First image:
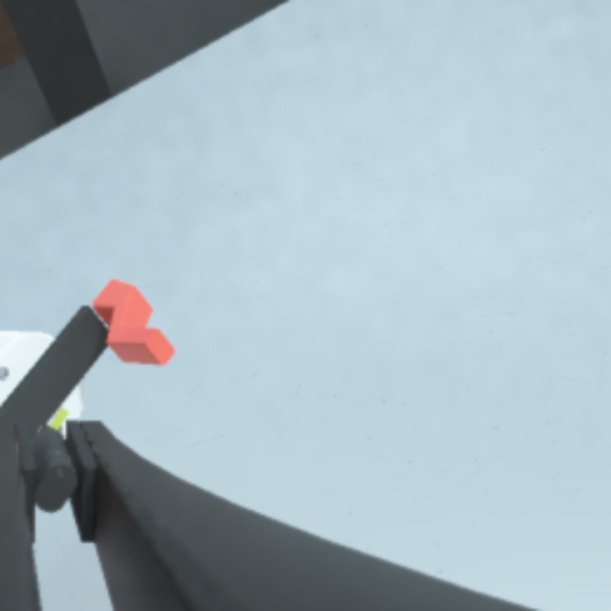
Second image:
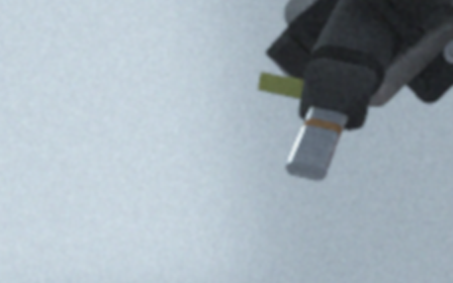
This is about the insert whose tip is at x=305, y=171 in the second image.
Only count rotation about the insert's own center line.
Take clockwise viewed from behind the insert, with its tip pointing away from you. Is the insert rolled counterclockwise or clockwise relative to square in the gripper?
clockwise

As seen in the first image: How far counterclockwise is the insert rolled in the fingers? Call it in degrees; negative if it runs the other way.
-32

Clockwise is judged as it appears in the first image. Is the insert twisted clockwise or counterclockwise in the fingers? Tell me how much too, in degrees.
clockwise, 32°
